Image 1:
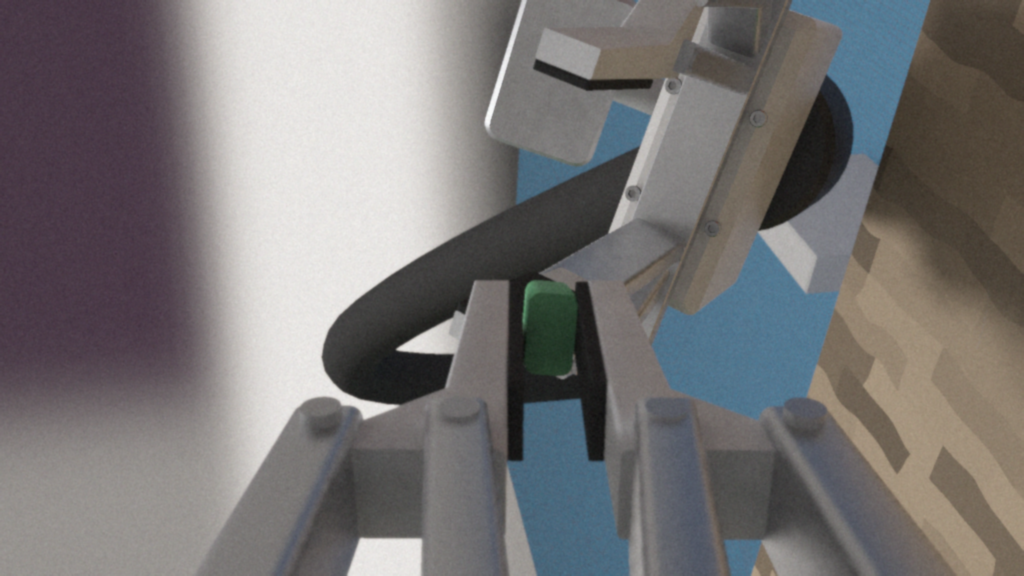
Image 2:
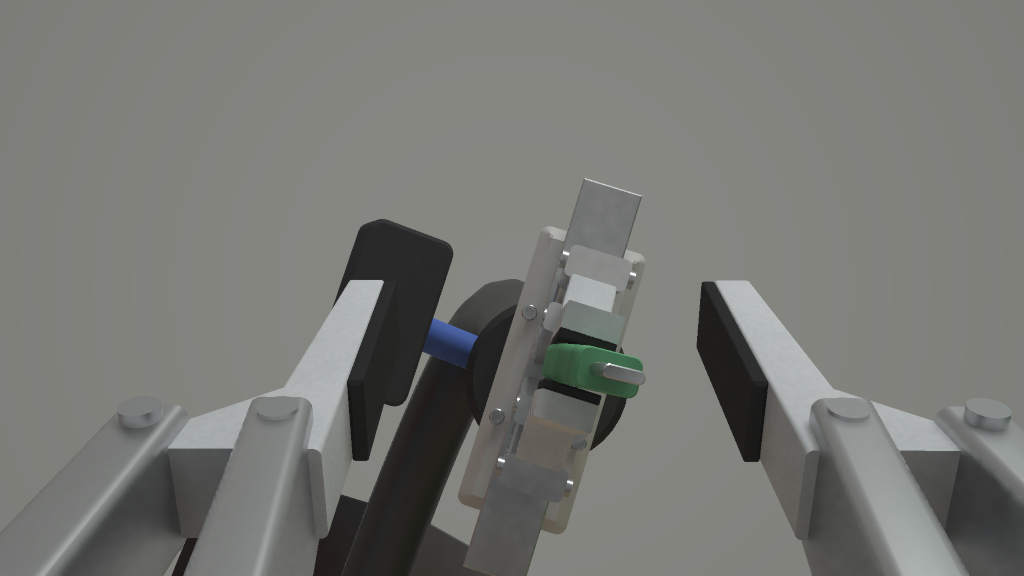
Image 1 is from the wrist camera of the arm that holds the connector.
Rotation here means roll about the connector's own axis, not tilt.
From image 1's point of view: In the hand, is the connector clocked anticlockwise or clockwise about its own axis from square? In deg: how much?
Clockwise, 4.4°
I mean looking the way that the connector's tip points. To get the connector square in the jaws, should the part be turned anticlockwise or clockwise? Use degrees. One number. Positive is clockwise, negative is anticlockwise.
-4.4
